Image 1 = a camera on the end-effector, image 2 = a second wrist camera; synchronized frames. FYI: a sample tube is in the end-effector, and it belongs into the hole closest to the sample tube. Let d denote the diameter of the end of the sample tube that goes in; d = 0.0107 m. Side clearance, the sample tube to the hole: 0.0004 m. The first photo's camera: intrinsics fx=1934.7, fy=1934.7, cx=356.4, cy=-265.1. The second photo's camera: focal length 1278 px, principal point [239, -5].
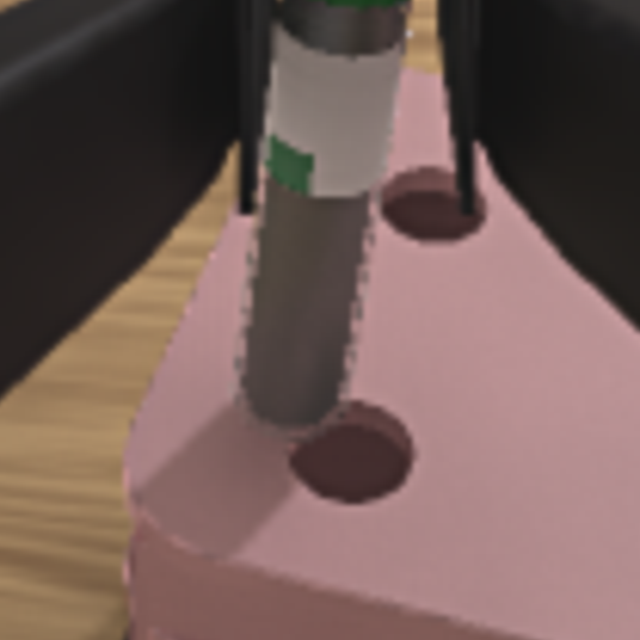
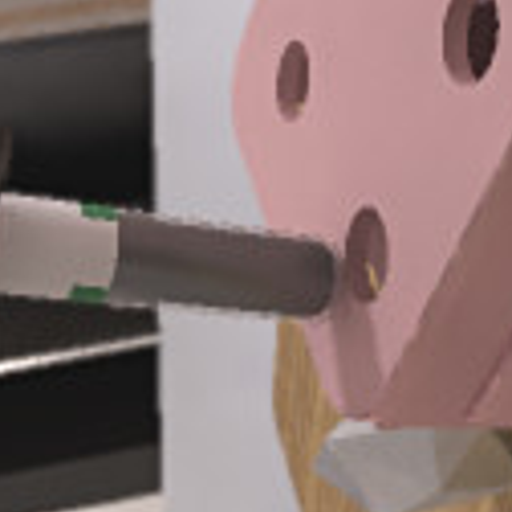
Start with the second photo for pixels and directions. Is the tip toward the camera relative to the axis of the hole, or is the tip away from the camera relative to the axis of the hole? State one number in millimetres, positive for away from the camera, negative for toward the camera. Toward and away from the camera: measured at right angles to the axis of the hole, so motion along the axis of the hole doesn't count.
6

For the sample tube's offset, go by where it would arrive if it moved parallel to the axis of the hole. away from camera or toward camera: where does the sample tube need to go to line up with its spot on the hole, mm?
toward camera, 6 mm

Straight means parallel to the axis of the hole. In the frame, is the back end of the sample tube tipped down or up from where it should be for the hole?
up

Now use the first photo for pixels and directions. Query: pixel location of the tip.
[289, 400]

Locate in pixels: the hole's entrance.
[351, 450]

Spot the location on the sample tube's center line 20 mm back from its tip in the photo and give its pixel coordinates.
[312, 231]

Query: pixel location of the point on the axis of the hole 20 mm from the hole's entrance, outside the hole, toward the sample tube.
[362, 288]

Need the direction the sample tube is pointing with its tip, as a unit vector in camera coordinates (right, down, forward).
[-0.12, 0.88, 0.46]

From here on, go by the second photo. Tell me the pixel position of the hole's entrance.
[365, 254]

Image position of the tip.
[326, 280]

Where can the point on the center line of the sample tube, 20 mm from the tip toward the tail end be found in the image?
[173, 263]

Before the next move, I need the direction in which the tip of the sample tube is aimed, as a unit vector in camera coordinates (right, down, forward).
[0.92, 0.18, 0.34]

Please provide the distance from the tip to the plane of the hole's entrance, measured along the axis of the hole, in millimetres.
2

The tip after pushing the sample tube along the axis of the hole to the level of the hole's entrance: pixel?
[344, 281]

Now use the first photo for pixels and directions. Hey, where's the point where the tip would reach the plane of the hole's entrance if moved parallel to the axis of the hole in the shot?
[288, 418]

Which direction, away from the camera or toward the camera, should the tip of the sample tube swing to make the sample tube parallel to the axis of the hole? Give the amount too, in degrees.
2° away

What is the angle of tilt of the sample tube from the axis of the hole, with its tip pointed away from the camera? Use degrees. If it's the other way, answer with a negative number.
-2
